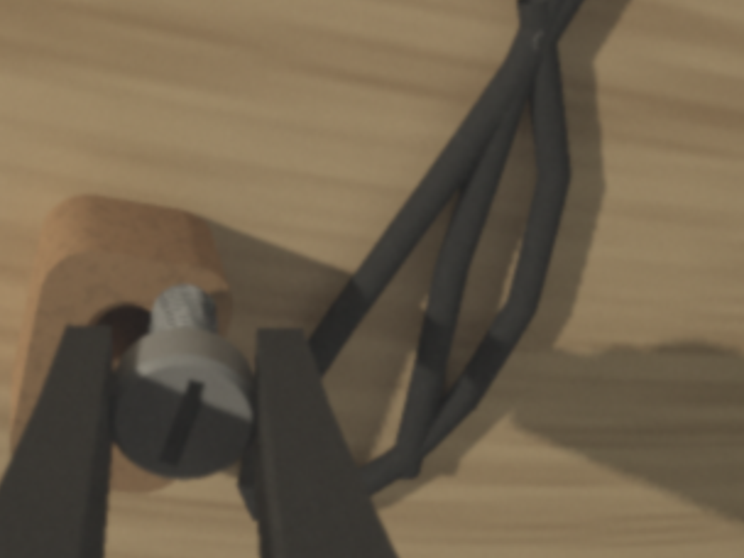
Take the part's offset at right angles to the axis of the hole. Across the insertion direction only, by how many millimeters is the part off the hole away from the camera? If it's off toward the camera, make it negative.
-5 mm
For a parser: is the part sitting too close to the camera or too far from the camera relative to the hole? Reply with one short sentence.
It is too close to the camera.
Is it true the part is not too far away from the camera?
Yes
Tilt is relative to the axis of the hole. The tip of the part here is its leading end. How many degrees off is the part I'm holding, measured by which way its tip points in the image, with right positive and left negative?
6.0°
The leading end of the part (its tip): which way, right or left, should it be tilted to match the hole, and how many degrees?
Left, 6.0°
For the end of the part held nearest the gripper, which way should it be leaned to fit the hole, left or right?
right
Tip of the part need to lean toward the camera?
Yes
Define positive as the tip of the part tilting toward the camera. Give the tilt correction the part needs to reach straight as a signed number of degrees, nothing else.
6.9
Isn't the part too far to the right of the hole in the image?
Yes
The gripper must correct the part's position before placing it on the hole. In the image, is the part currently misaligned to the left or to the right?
To the right
